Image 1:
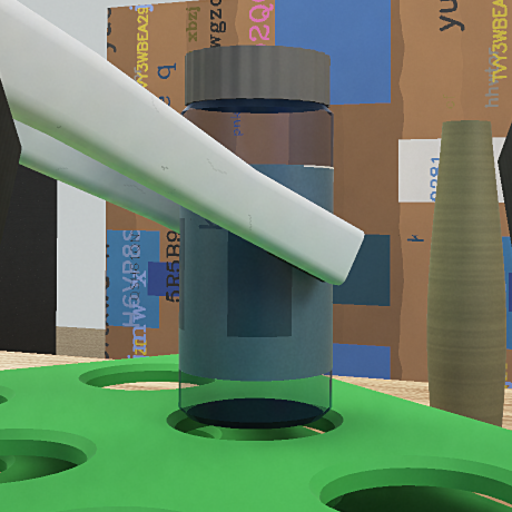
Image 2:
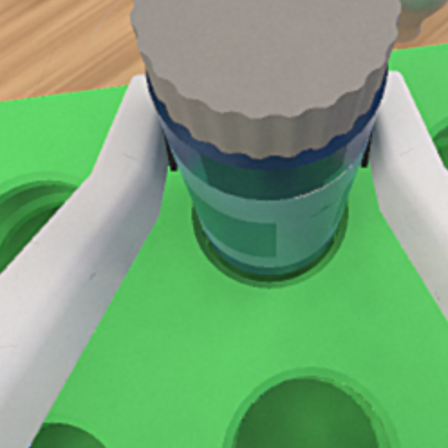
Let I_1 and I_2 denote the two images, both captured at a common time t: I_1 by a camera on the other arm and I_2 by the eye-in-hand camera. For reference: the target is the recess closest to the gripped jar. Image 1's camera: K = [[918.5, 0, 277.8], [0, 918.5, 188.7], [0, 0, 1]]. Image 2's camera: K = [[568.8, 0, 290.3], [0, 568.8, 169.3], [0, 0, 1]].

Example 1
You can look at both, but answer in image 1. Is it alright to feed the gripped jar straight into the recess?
Yes. It's lined up and straight, so slide it straight in.
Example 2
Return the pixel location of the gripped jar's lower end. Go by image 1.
(255, 412)
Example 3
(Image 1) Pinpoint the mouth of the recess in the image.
(255, 418)
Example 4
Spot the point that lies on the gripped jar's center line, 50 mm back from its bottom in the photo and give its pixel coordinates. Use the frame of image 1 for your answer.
(256, 206)
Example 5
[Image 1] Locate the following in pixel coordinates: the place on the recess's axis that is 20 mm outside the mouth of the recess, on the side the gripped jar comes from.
(255, 335)
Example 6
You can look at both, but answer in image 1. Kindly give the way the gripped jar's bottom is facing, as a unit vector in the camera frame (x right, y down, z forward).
[-0.01, 1.00, -0.02]
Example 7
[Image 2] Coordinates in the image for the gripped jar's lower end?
(270, 208)
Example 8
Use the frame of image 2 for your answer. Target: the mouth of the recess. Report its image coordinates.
(270, 209)
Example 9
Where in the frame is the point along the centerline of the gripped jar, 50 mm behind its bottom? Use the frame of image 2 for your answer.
(268, 124)
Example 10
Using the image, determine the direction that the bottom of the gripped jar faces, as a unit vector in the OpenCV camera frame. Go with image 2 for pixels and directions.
[-0.03, 0.38, 0.92]
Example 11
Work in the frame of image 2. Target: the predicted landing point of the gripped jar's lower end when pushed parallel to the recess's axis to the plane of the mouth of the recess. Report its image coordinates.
(270, 209)
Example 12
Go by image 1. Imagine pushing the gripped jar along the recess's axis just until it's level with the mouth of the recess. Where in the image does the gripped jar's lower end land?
(255, 418)
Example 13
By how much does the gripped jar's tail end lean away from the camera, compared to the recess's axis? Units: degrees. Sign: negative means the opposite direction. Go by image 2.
0
